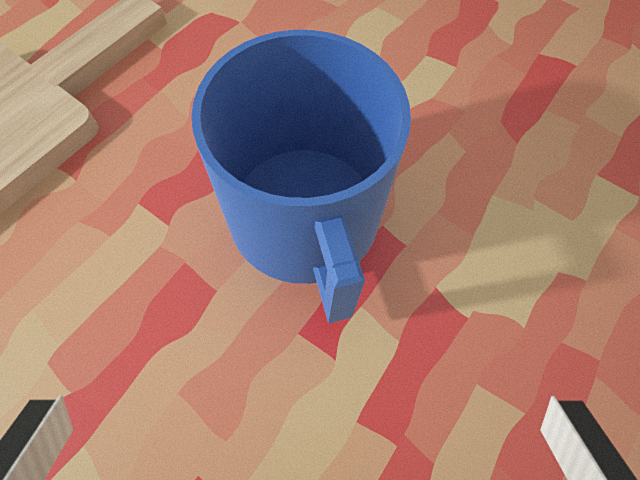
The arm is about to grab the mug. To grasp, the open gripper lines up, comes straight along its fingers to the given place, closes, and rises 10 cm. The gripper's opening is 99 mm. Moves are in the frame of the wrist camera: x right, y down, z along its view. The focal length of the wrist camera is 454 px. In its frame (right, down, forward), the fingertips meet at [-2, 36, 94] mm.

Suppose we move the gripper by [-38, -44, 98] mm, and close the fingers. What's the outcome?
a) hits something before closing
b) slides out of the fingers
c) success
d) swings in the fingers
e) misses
a

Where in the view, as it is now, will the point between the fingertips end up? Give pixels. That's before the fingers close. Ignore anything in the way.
[225, 221]

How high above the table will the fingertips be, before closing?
64 mm

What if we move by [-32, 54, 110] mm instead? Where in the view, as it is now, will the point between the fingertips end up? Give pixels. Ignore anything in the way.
[244, 439]

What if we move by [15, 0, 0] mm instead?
[380, 412]

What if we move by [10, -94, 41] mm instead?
[346, 44]

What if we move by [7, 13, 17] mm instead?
[339, 440]
